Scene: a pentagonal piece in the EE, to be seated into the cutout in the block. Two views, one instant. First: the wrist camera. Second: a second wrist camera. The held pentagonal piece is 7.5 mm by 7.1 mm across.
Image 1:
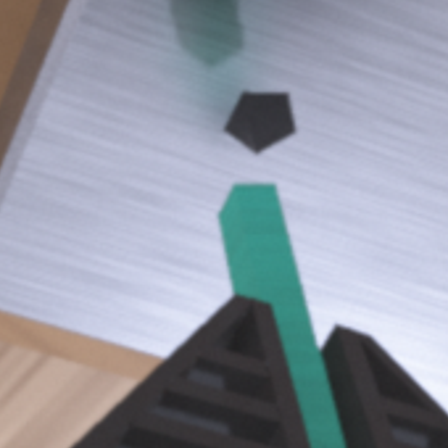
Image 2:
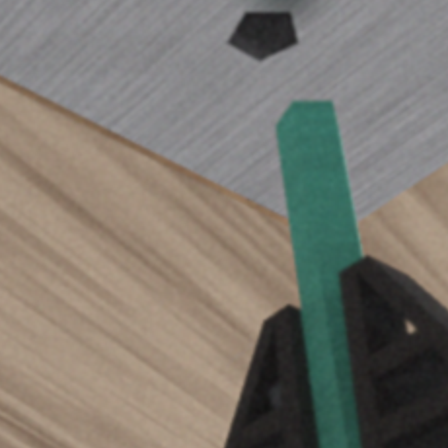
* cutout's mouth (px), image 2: (264, 34)
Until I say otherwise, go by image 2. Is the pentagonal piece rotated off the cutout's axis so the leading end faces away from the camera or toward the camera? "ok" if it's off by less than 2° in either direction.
ok
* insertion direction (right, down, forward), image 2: [0.00, -0.74, 0.67]
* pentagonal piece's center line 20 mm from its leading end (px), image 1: (275, 312)
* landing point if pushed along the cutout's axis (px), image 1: (240, 159)
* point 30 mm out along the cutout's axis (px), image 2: (293, 238)
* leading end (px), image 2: (308, 119)
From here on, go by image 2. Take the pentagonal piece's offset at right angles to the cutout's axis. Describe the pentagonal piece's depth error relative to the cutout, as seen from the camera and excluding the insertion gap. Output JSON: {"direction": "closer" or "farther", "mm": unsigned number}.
{"direction": "farther", "mm": 4}
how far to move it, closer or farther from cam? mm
closer, 4 mm
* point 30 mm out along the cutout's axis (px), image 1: (300, 267)
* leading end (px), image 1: (251, 207)
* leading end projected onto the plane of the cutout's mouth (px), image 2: (297, 54)
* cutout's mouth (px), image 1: (261, 120)
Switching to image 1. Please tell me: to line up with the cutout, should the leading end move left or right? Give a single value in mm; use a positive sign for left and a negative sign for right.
-3
